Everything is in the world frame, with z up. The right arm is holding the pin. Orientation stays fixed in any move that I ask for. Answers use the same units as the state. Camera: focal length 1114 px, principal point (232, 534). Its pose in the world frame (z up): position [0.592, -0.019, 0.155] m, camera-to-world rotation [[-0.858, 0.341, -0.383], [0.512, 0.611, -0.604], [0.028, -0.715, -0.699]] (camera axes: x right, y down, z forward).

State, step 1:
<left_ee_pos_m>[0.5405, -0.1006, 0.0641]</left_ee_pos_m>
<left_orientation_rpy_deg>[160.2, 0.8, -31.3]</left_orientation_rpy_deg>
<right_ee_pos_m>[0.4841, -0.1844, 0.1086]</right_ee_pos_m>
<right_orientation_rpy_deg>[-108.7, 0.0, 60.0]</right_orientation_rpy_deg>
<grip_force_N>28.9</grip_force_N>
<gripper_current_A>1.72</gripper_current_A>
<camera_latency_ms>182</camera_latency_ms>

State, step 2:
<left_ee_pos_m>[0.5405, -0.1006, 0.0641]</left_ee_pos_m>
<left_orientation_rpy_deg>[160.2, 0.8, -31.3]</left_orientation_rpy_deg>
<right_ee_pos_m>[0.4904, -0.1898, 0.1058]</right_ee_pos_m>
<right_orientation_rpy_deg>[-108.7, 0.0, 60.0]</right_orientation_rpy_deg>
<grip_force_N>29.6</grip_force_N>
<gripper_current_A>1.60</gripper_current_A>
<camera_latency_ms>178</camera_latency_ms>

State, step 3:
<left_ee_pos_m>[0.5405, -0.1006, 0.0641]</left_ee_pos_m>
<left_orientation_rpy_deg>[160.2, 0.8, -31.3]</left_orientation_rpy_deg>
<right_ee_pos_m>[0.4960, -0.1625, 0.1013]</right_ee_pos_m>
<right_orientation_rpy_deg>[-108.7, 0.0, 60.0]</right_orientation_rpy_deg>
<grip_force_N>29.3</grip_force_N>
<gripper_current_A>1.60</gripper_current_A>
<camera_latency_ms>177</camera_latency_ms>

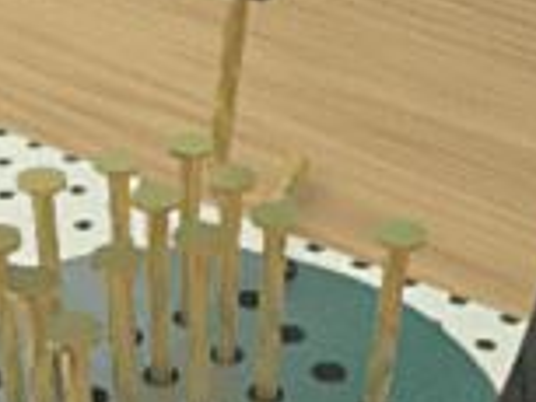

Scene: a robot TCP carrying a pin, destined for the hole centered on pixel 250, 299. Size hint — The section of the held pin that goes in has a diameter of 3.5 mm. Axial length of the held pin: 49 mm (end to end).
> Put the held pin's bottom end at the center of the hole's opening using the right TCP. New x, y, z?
[0.4892, -0.1600, 0.0813]

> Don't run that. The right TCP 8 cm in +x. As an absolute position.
[0.5760, -0.1625, 0.1013]

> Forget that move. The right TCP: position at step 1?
[0.4841, -0.1844, 0.1086]
